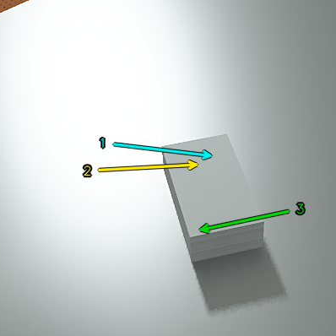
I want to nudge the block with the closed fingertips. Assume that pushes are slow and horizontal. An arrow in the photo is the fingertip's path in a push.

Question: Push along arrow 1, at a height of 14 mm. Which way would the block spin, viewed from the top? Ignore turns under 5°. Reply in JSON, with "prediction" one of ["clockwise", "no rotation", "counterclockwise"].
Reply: {"prediction": "clockwise"}
